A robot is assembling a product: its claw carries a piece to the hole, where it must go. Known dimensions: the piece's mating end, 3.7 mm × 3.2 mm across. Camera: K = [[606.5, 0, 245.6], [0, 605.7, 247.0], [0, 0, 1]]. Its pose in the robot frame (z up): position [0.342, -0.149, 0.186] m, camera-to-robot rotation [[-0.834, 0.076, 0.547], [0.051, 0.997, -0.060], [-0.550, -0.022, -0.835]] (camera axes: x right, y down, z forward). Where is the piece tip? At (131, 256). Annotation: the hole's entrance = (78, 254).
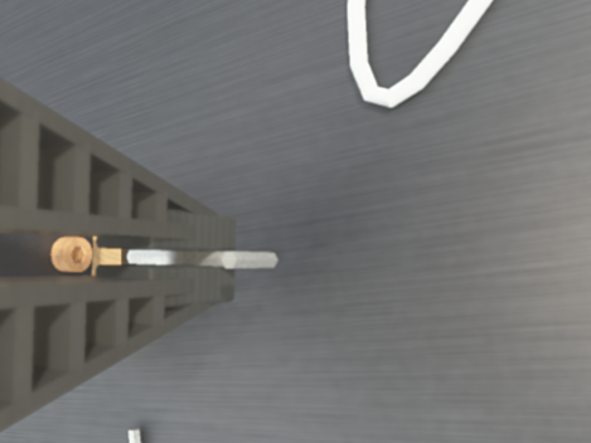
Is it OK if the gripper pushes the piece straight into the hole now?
Yes. It's lined up and straight, so push it straight in.
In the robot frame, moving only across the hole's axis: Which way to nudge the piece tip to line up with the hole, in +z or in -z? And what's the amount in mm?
+z, 0.1 mm
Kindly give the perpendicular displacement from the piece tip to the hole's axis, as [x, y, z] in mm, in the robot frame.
[0.0, 0.0, 0.1]
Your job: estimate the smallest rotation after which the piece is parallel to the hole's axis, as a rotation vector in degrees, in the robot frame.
[0, 0, 0]
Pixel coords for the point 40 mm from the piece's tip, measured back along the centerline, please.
(270, 260)
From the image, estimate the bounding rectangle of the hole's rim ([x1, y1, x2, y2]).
[72, 247, 85, 262]
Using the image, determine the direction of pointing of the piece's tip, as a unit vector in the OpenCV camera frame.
[-0.84, -0.01, 0.55]
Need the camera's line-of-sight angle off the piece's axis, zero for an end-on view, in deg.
46.0°
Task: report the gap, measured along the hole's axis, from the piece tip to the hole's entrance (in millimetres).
18.9 mm
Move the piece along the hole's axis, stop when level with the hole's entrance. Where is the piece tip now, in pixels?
(79, 254)
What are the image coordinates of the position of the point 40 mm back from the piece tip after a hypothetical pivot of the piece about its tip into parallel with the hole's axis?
(270, 261)
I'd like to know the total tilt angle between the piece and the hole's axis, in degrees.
0.4°
